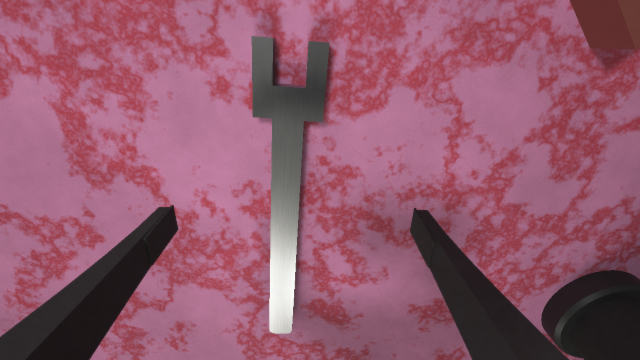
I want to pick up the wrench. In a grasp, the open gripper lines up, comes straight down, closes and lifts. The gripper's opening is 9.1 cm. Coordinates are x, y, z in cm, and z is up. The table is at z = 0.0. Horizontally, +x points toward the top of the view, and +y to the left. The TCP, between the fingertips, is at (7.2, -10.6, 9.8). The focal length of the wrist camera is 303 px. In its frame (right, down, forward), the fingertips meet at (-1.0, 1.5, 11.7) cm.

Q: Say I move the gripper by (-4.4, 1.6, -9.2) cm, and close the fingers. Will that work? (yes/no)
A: yes

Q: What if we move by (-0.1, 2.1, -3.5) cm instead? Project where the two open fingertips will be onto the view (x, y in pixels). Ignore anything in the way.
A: (163, 182) and (349, 184)

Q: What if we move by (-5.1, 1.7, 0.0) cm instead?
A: (160, 314) and (360, 315)
